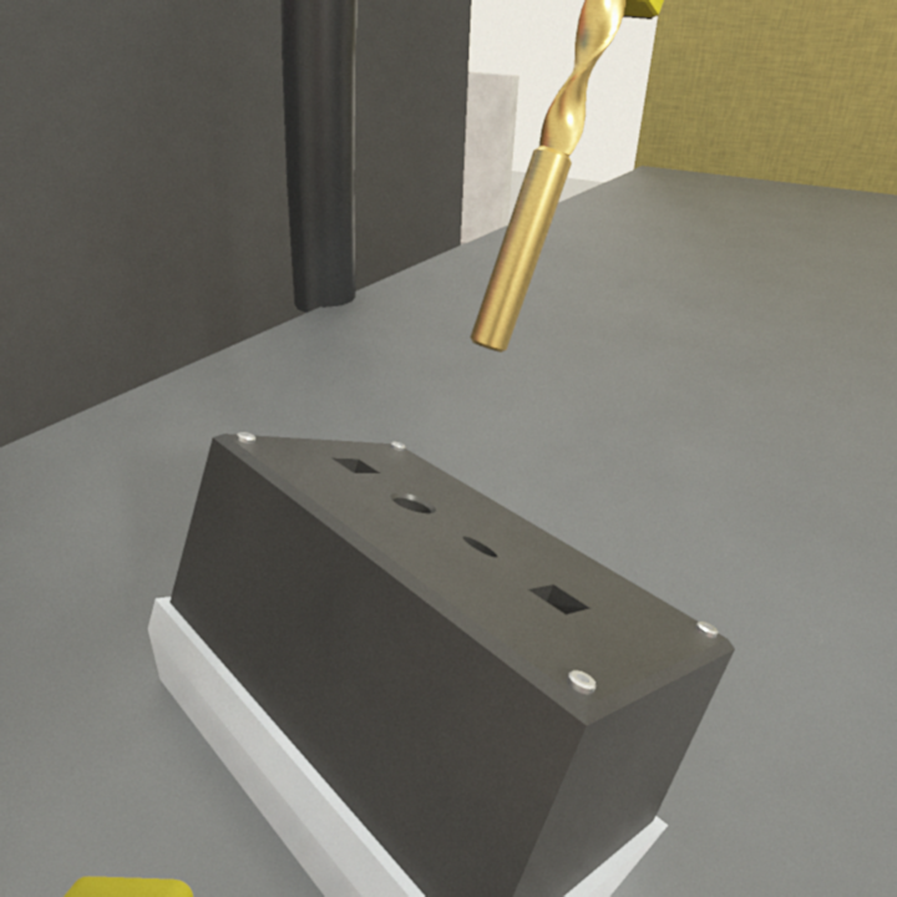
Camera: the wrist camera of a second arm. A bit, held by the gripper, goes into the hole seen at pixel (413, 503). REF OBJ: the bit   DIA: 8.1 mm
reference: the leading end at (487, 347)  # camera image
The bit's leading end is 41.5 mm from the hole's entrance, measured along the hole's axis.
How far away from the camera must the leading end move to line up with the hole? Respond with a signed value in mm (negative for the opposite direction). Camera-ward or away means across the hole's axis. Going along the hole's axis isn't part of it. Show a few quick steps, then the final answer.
Leading end at (487, 347), hole at (413, 503)
Gap along the axis ≈ 41.5 mm
Pushed straight in, it lands at (425, 525)
Its miss has a component of 17.0 px towards the camera
Scale that way ≈ 1.4 px/mm
Offset = 17.0 / 1.4 = 12.1 mm
=> 12.1
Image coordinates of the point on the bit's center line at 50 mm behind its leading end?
(571, 100)
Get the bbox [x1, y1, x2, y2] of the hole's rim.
[393, 494, 432, 512]
